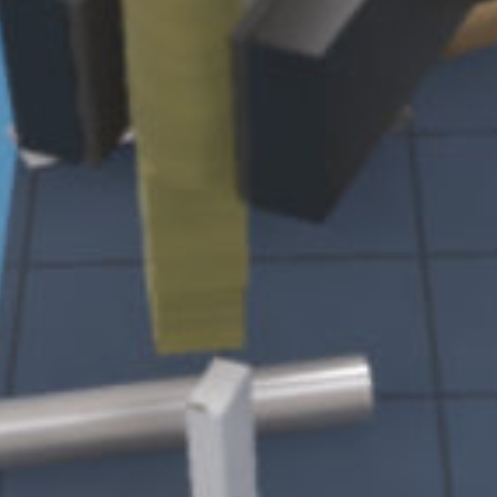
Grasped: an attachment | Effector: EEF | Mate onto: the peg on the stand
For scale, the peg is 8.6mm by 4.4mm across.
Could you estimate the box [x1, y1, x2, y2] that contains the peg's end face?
[185, 357, 250, 416]
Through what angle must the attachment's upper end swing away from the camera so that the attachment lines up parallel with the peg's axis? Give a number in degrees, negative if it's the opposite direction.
-1.6
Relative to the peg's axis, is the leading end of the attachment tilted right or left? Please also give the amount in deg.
1.7° left
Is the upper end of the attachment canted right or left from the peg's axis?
Right
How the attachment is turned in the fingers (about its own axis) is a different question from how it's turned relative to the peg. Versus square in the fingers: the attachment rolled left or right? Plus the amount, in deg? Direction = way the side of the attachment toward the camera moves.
30.7° right
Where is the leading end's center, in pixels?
(194, 311)
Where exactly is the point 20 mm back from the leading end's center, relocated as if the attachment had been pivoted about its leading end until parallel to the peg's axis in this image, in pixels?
(183, 170)
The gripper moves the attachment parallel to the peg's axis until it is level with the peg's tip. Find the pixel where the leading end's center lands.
(199, 367)
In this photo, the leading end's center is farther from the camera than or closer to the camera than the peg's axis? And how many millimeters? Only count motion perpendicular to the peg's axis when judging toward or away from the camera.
3 mm farther
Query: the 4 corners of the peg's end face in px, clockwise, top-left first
(215, 357), (250, 367), (220, 416), (185, 406)
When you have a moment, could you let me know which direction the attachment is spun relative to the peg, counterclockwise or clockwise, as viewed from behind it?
Counterclockwise
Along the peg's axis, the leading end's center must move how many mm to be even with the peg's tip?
9 mm
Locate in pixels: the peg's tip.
(218, 386)
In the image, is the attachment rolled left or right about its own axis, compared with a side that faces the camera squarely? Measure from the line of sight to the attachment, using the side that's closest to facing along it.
Right
